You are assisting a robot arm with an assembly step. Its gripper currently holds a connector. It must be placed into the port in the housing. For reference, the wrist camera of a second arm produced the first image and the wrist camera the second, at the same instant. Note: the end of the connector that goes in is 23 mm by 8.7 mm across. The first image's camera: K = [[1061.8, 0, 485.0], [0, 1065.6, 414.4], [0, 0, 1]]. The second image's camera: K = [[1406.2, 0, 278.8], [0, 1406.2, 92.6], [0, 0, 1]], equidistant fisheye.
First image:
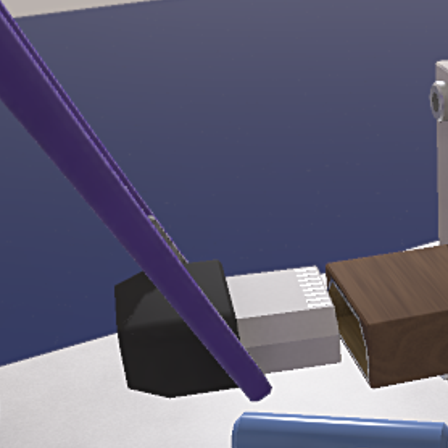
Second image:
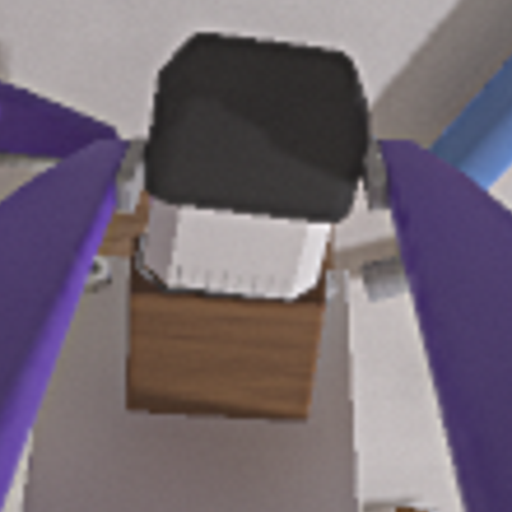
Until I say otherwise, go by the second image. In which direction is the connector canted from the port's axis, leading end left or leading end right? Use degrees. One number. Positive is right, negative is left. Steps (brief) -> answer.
Leading end at [229, 270]
30 mm back along its center line: [265, 93]
If it were straight, that would be at [244, 91]
The difference has a component of 21.1 px right
At about 8.39 px/mm, that's 21.1 / 8.39 = 2.5 mm
Its rear end leans asin(2.5 / 30) = 5° that way, so its leading end points left
=> -5
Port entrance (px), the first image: [347, 324]
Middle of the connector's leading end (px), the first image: [327, 308]
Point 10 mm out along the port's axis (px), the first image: [290, 334]
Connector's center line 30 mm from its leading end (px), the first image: [146, 332]
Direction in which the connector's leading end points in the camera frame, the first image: [0.95, -0.16, 0.26]
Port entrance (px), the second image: [228, 268]
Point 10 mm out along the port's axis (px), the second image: [232, 214]
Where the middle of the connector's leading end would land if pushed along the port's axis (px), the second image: [228, 287]
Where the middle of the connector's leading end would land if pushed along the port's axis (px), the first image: [345, 305]
